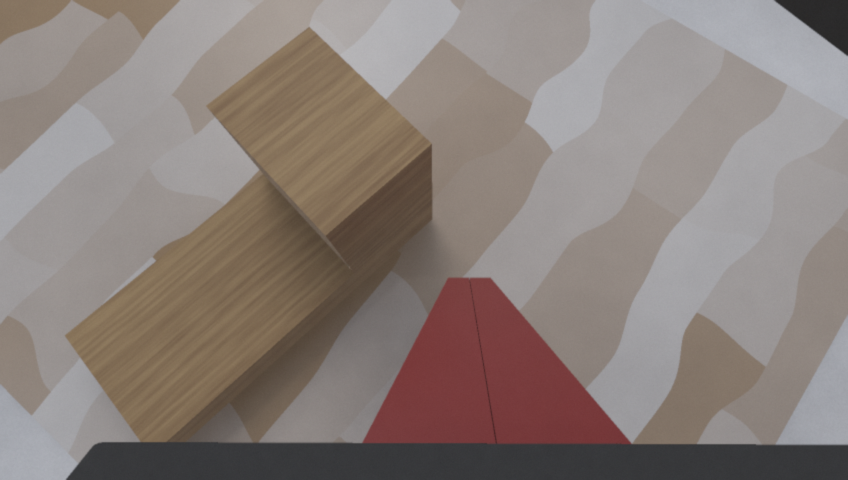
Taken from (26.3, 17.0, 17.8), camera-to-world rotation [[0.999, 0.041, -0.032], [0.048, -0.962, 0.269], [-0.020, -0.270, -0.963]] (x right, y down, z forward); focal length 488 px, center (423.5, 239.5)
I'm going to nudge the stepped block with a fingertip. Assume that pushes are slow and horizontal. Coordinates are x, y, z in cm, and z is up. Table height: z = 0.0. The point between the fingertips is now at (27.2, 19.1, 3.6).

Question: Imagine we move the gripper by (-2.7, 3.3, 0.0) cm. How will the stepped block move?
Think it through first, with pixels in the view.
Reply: The push goes from (468, 302) to (382, 192).
In the view, it goes mostly up.
The center of mass is at (291, 227). Projected to the push's height, it's at (279, 214).
The push's line passes right of the center of mass.
Pushing up, right of the center of mass, turns it counterclockwise.
Answer: It slides, and turns counterclockwise by about 15° (seen from above).

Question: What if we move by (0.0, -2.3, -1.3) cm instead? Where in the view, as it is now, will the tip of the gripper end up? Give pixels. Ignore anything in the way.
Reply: (463, 383)

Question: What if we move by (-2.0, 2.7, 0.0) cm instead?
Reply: (404, 210)

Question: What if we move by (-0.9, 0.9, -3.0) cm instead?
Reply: (437, 287)

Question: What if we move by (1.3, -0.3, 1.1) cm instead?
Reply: (520, 308)

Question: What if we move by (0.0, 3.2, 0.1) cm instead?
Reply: (471, 198)
